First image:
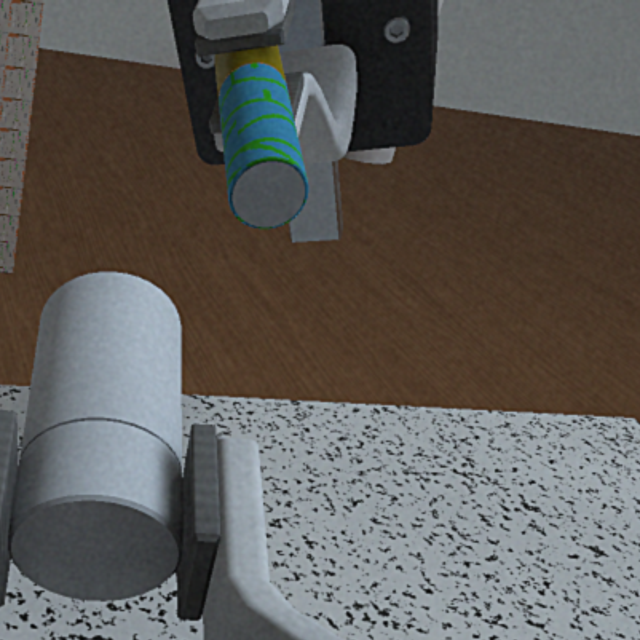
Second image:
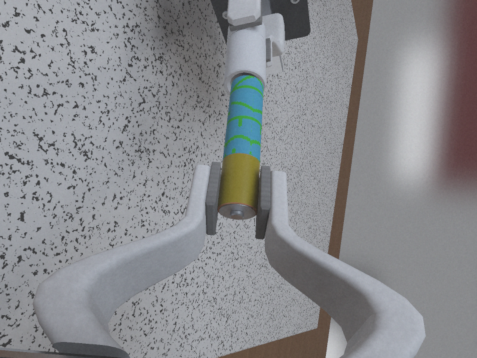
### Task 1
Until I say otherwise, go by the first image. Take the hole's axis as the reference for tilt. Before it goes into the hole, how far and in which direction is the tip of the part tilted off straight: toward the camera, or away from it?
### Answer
2° toward the camera
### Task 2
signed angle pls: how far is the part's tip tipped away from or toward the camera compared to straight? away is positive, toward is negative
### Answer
-2°
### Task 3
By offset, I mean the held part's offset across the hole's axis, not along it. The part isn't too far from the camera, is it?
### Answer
No, it isn't.
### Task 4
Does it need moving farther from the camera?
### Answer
Yes.
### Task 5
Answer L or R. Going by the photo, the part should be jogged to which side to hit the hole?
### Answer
L
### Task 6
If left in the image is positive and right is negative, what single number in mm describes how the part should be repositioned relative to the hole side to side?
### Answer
+20.2 mm
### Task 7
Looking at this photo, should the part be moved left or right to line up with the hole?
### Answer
It should be moved left.
